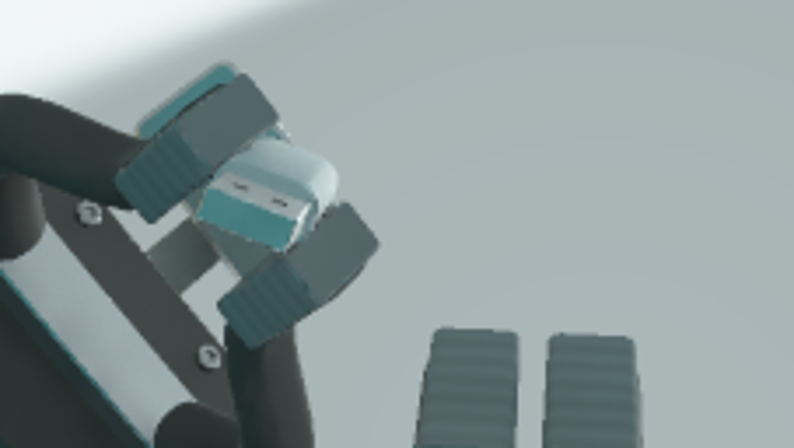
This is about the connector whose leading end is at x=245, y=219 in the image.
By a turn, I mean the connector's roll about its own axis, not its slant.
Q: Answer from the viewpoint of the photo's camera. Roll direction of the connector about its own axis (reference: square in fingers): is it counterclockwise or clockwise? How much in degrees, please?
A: Counterclockwise, 30 degrees
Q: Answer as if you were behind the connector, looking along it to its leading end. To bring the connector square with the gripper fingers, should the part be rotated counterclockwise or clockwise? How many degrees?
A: Counterclockwise, 30 degrees
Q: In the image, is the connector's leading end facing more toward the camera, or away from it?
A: Toward
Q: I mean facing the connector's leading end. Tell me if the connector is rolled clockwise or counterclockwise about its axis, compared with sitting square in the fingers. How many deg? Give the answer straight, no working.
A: Counterclockwise, 30 degrees
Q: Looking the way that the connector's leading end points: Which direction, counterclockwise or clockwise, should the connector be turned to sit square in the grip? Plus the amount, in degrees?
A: Counterclockwise, 30 degrees
